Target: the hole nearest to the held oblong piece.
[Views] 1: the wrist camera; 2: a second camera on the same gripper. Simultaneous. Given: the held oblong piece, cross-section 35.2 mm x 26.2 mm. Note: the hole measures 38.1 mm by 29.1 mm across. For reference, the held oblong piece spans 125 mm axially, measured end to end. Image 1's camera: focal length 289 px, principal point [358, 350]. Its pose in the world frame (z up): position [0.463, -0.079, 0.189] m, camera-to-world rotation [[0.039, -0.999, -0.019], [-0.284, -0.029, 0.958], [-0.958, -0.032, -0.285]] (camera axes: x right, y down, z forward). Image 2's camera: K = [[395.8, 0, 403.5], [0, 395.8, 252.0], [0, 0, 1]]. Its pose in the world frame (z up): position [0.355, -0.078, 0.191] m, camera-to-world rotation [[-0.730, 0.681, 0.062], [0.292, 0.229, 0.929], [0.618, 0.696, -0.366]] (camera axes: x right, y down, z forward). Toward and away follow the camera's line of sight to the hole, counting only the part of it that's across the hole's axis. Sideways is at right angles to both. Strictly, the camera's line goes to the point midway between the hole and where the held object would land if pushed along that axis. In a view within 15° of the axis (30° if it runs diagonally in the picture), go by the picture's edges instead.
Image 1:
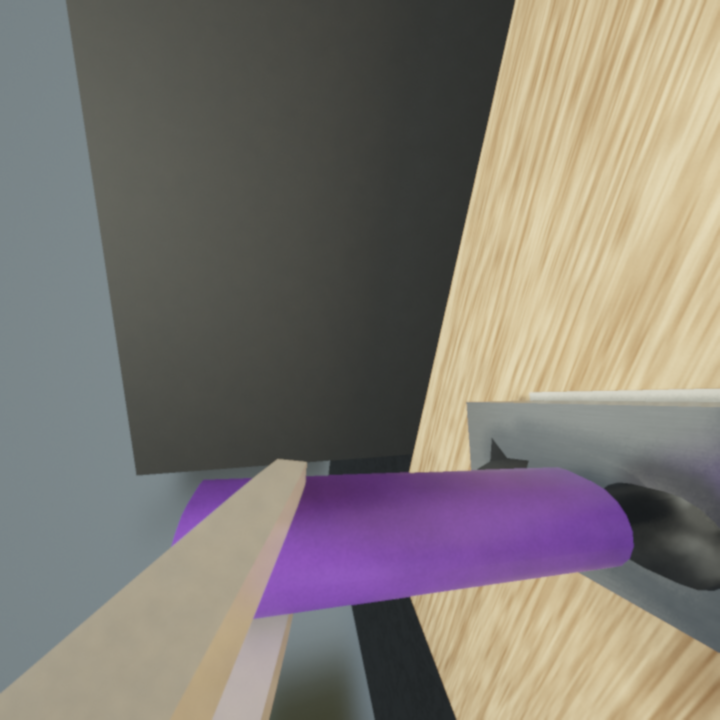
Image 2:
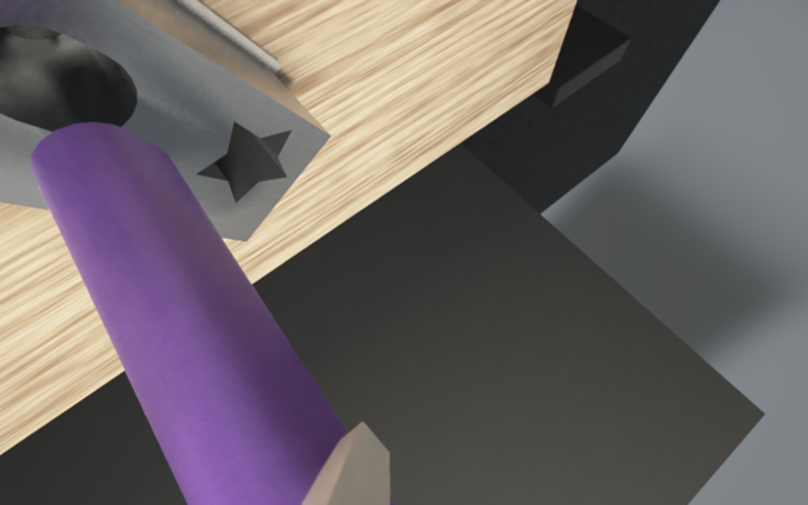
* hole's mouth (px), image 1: [653, 530]
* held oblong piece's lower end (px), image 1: [576, 512]
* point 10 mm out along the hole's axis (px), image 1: [634, 534]
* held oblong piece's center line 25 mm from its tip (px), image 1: [517, 516]
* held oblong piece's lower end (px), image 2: [110, 169]
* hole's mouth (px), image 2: [62, 88]
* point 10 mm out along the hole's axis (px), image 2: [73, 107]
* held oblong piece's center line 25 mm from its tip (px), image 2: [146, 233]
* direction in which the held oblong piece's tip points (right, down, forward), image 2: [-0.61, -0.73, 0.31]
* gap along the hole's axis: 26 mm
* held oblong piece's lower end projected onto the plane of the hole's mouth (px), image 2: [81, 117]
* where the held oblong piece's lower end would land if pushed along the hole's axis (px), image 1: [626, 503]

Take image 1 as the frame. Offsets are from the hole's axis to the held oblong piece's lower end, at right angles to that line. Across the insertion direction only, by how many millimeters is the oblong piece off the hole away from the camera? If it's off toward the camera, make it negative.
+3 mm

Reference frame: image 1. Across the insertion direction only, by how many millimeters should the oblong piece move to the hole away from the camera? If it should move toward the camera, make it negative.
-3 mm

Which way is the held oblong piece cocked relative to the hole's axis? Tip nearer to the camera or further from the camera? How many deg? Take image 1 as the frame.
1° nearer

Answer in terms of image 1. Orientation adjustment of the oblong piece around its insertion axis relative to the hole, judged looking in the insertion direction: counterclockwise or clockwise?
counterclockwise

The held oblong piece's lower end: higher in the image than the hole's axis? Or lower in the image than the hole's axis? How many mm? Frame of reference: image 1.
9 mm higher

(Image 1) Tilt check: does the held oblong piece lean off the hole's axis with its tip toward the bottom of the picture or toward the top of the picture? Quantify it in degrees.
3° down

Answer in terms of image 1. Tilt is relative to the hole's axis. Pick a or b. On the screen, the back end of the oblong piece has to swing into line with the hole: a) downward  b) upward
a

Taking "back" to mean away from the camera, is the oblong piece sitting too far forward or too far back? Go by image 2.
too far back

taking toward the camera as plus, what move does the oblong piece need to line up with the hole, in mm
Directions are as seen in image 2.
+10 mm
